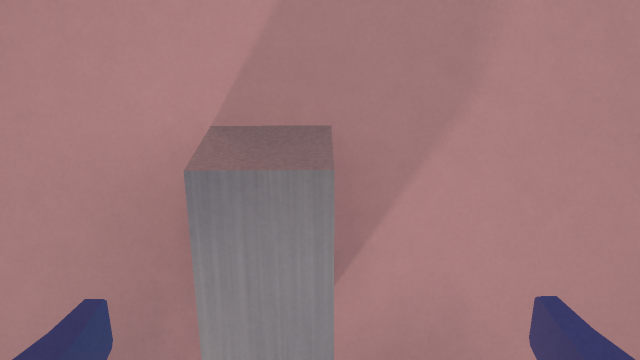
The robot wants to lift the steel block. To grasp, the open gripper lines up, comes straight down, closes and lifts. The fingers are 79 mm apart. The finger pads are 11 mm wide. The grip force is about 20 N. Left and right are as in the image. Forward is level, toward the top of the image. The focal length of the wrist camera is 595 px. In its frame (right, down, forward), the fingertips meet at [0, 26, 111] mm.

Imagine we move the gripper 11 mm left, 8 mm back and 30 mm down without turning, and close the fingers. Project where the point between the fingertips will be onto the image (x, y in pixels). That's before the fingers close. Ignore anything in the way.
[272, 274]

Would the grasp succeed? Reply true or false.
true

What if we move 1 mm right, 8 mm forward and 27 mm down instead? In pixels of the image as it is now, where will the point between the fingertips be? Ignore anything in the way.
[325, 220]

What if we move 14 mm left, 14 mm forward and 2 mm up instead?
[238, 258]
